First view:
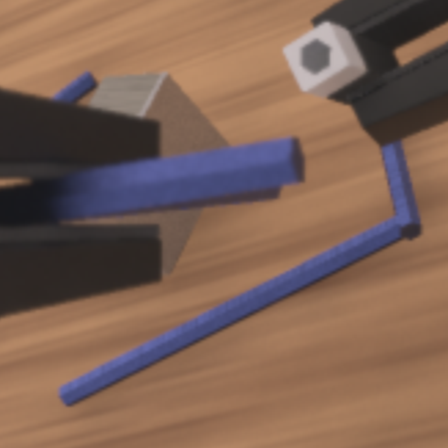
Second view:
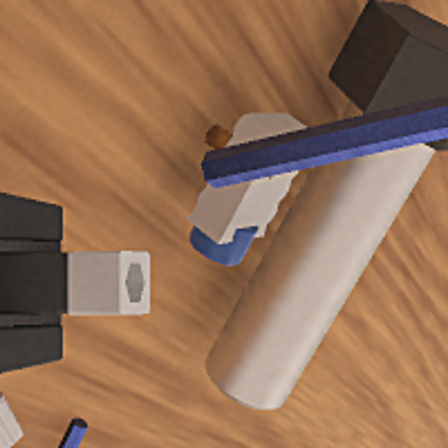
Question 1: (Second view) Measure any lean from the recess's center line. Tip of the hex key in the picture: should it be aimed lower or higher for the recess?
higher
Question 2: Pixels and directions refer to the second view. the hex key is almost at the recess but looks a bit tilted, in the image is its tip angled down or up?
its tip is angled down.
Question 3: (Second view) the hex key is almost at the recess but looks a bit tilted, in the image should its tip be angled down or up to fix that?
its tip should be angled up.
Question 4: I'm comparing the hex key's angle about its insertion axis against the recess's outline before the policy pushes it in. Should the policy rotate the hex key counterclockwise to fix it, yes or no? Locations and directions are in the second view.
Yes.
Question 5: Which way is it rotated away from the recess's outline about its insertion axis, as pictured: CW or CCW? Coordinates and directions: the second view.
CW
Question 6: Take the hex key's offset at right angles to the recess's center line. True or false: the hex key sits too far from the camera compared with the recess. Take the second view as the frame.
True
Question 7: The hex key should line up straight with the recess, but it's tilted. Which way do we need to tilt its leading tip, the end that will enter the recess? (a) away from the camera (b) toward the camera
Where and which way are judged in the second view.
b
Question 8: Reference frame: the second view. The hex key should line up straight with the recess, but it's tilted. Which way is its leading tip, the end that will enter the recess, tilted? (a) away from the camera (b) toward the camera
a
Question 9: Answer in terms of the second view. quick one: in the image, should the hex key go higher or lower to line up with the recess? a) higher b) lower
b
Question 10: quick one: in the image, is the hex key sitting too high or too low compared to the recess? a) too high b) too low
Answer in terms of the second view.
a
